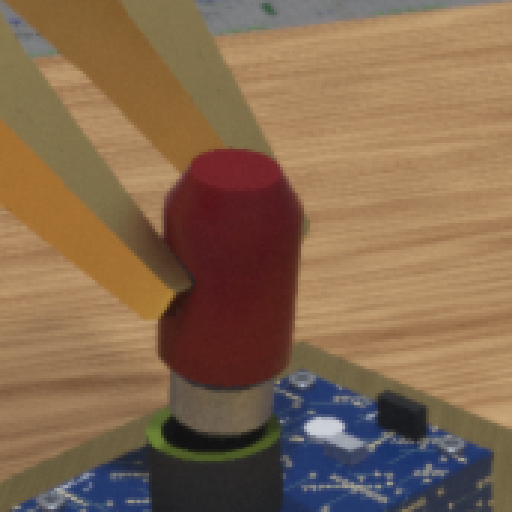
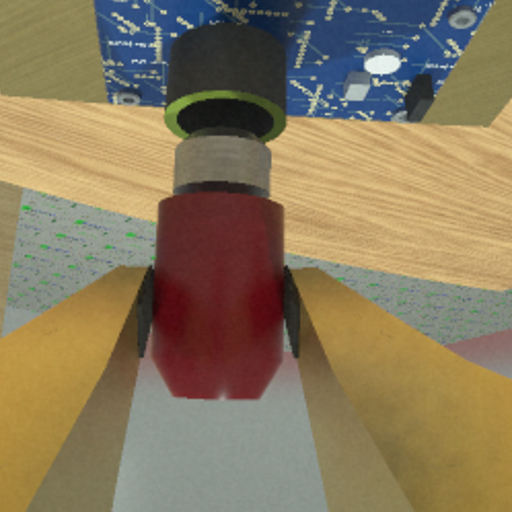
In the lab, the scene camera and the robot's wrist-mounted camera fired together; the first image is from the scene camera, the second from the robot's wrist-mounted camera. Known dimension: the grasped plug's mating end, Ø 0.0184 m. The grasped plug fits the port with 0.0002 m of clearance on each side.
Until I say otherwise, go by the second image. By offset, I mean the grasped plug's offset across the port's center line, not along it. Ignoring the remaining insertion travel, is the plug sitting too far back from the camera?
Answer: Yes.

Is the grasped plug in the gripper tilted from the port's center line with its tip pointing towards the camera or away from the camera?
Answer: towards
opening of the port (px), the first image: [213, 428]
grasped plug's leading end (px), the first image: [219, 418]
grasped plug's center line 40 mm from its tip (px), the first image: [232, 217]
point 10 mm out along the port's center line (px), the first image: [211, 378]
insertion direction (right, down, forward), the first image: [0.03, 0.91, 0.40]
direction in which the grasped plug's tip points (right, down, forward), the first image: [-0.06, 0.88, 0.47]
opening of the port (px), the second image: [225, 121]
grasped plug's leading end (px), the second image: [223, 138]
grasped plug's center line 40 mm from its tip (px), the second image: [217, 347]
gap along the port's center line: 2.7 mm
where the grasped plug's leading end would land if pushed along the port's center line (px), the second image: [224, 126]
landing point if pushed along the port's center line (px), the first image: [220, 432]
